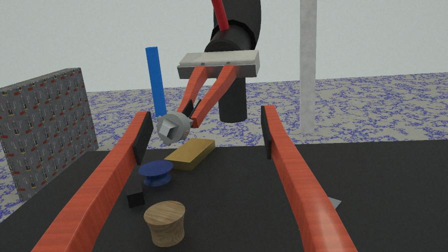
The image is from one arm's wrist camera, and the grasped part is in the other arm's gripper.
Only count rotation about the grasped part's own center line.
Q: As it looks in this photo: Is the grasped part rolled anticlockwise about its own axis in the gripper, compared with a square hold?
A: no
